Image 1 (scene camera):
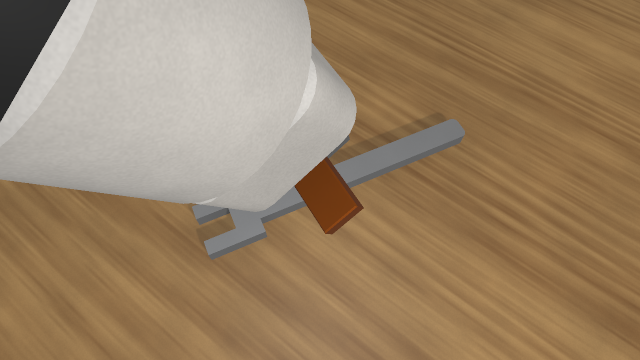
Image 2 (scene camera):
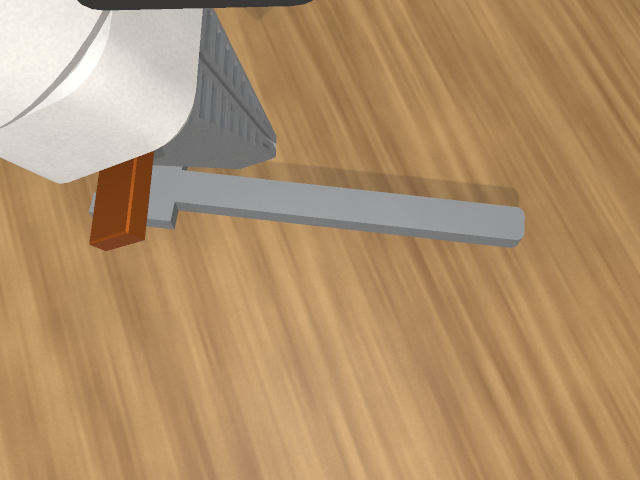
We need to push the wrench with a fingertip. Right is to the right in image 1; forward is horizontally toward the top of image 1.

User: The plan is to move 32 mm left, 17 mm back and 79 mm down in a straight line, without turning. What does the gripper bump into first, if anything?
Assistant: The wrench
